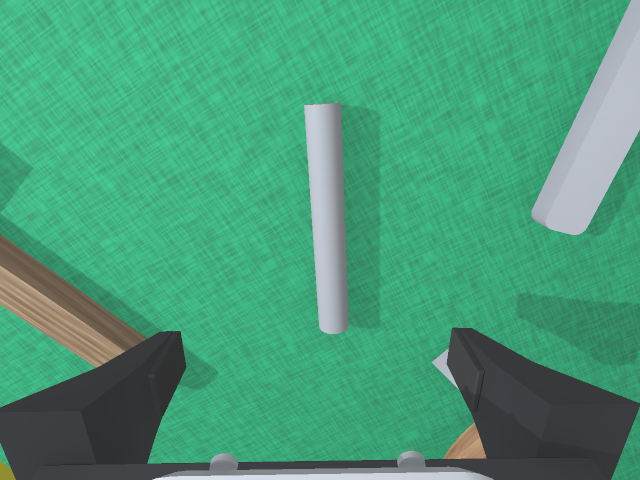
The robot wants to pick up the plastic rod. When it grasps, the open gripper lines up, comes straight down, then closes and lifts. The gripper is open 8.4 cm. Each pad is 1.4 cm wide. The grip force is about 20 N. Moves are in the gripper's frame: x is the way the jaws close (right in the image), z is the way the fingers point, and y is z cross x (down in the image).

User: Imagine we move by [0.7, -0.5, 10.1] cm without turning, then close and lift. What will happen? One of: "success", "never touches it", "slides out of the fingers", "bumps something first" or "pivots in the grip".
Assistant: success

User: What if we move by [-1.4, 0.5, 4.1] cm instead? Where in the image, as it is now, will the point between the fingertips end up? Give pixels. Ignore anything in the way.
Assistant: [283, 297]

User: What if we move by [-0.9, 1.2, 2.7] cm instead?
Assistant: [293, 329]

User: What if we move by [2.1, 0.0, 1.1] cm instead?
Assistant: [377, 327]
